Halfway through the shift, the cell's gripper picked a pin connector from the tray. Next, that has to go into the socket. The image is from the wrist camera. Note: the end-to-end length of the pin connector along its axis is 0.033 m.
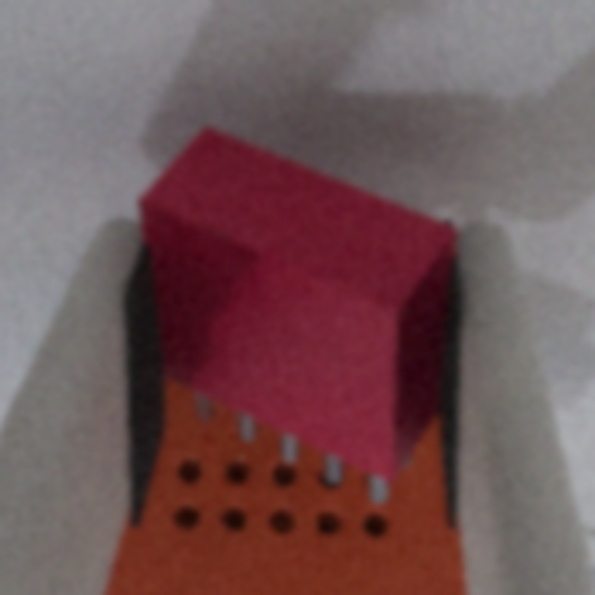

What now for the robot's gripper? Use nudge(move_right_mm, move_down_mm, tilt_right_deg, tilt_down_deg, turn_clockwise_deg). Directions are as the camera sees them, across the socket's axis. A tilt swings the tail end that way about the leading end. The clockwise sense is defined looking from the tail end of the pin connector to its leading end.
nudge(-1.4, 3.2, 4, 21, -29)
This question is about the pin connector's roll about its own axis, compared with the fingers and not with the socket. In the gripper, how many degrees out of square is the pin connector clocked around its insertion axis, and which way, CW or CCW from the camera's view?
29.0° CW
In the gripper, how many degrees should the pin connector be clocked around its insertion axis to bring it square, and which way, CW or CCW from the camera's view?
29.0° CCW
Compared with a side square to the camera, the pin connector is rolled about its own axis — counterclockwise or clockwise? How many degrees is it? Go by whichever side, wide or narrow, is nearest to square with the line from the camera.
32.1° clockwise
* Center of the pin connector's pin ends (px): (303, 436)
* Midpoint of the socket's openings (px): (282, 496)
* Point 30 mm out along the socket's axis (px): (297, 421)
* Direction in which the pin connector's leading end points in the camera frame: [-0.01, 0.68, 0.73]
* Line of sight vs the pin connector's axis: 36.5°
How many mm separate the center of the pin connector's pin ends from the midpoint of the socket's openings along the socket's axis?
Can't tell exactly from nearly end-on: roughly 0 to 18 mm. A look from the side would help.
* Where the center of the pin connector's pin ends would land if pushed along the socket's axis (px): (296, 468)
